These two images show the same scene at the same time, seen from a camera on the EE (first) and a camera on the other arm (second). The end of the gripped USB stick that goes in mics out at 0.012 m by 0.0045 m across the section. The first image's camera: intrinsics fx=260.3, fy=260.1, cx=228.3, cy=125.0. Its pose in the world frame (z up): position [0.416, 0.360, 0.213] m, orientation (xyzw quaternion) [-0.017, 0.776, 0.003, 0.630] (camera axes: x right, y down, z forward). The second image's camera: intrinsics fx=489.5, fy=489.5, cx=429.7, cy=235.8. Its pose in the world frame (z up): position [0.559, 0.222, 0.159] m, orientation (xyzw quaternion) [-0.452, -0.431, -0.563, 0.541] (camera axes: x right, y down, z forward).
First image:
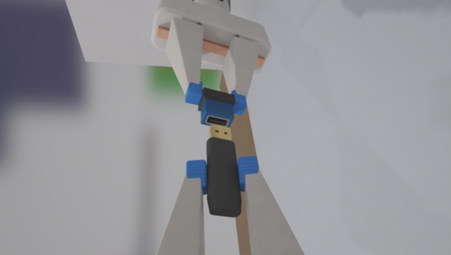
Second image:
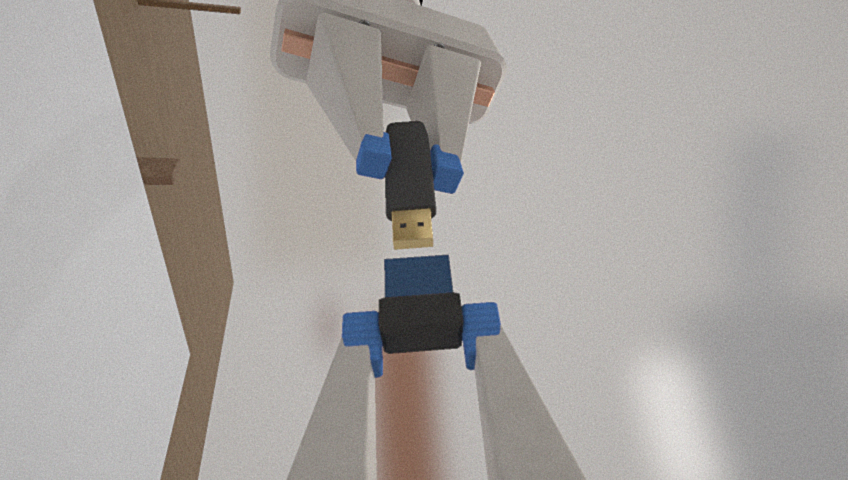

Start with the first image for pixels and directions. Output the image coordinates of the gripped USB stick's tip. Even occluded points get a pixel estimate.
[219, 128]
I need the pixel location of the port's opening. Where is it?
[217, 121]
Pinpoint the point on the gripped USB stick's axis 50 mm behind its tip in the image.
[224, 204]
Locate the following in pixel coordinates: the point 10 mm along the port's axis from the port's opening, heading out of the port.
[218, 132]
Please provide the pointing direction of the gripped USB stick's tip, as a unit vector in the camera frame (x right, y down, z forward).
[-0.07, -0.68, 0.73]
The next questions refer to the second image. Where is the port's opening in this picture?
[417, 266]
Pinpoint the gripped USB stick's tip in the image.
[413, 244]
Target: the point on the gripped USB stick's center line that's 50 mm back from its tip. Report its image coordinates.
[406, 135]
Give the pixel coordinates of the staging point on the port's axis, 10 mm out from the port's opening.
[415, 240]
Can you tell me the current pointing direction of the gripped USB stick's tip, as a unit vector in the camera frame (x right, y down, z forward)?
[0.07, 0.77, -0.63]
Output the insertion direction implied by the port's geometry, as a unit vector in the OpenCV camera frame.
[0.07, 0.77, -0.63]
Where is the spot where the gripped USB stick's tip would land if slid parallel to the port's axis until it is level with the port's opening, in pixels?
[414, 264]
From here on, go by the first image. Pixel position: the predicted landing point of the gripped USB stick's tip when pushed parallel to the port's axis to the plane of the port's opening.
[219, 119]
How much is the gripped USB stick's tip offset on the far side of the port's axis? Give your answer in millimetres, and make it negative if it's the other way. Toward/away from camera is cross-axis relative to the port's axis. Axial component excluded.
-1
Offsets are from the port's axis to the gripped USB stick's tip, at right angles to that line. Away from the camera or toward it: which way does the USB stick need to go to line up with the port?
away
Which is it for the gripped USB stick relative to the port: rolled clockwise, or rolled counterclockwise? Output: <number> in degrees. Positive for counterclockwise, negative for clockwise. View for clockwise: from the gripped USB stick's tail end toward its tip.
-1
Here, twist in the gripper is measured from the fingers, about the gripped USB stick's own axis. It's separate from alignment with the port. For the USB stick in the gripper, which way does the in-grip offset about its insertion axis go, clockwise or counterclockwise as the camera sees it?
clockwise
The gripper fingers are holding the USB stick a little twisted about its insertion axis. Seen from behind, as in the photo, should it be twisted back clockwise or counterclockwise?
Counterclockwise
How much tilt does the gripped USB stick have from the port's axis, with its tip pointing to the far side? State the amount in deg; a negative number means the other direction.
0
